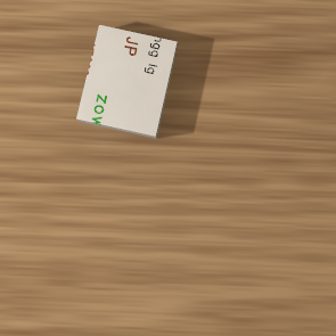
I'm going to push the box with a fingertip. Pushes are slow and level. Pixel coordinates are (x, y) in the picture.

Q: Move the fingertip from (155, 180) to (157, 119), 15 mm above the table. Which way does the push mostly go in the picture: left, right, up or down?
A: up

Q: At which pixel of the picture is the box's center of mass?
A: (128, 82)

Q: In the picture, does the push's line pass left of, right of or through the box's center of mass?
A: Right of it

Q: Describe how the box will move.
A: It slides, and turns counterclockwise by about 15° (seen from above).
